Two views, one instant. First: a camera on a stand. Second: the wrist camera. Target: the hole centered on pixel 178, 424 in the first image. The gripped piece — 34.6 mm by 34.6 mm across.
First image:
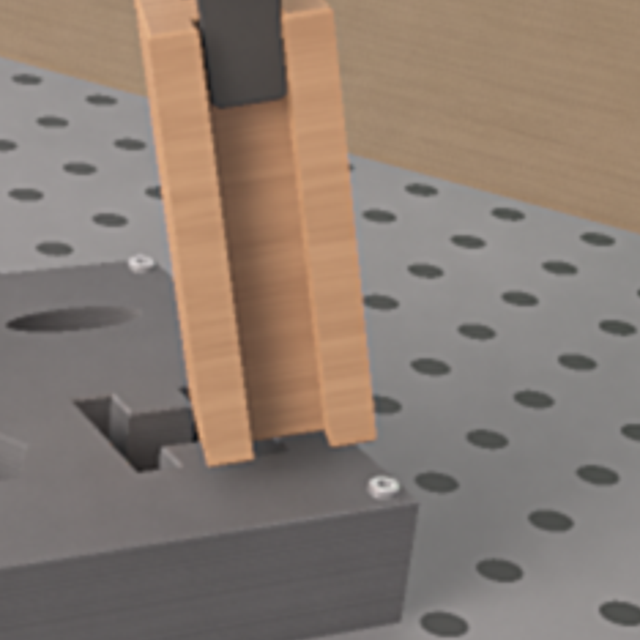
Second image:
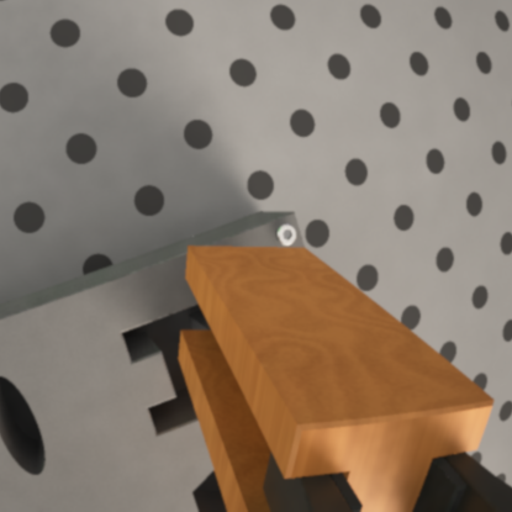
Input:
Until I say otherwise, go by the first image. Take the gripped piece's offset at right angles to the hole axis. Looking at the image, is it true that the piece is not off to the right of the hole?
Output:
No
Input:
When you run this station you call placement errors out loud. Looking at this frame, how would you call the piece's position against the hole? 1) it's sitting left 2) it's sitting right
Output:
2
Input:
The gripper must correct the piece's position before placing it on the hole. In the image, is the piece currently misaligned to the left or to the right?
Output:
To the right
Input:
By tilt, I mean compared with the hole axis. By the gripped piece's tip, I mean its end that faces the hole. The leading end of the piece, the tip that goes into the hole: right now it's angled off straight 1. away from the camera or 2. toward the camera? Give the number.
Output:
2
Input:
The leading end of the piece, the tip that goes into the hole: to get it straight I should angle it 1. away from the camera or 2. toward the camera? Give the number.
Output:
1
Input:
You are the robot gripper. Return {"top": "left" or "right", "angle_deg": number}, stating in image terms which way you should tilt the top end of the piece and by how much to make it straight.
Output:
{"top": "right", "angle_deg": 13}
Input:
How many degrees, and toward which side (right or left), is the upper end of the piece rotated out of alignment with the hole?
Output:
13° to the left
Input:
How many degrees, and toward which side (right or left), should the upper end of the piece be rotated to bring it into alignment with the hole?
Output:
13° to the right
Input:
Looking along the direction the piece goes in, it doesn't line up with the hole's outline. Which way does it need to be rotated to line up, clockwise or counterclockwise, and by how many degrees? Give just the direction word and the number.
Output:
counterclockwise 20
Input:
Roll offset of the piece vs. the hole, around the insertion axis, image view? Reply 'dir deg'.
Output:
cw 20
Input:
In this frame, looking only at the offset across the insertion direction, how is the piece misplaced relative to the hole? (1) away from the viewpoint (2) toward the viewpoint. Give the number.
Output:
2
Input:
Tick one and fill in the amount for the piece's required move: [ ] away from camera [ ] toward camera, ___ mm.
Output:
Away from camera, 8 mm
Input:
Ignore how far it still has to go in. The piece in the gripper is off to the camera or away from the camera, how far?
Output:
To the camera, 8 mm.
